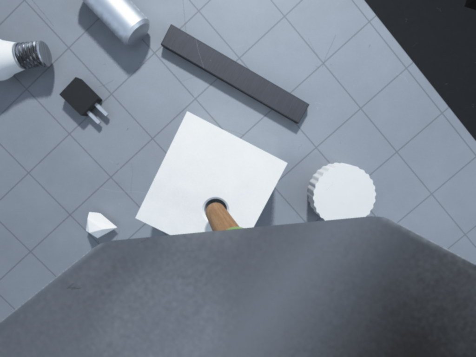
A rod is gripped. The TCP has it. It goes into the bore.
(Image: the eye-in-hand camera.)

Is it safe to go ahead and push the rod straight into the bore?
No. Swing the rod's tail end 10° left, pivoting on its tip. Then slide it straight in.

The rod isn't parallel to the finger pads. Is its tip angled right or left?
left

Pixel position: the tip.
(215, 212)

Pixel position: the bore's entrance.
(215, 210)

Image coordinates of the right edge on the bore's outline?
(227, 210)

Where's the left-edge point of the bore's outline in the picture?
(203, 210)

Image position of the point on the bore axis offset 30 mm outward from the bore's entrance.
(212, 223)

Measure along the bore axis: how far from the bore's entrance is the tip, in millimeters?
Unclear when looking along the axis: probably 2 to 23 mm. A side view would settle it.

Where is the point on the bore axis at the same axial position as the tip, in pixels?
(214, 213)

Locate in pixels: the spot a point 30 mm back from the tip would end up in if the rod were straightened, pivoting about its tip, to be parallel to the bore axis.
(212, 226)

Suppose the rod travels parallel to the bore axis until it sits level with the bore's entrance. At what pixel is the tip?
(216, 209)
